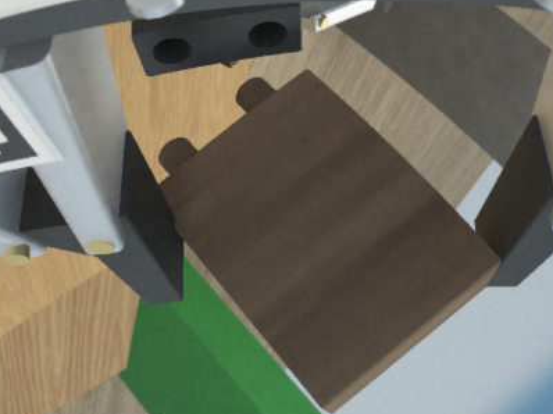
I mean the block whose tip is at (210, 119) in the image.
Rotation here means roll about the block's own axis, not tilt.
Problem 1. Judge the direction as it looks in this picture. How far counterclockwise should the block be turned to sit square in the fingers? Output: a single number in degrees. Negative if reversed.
-9.1

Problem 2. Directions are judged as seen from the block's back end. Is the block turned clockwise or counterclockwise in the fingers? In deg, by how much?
9.1° counterclockwise

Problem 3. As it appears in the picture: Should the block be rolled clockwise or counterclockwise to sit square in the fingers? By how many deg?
9.1° clockwise

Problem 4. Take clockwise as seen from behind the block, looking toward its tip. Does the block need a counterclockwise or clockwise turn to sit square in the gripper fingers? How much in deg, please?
9.1° clockwise
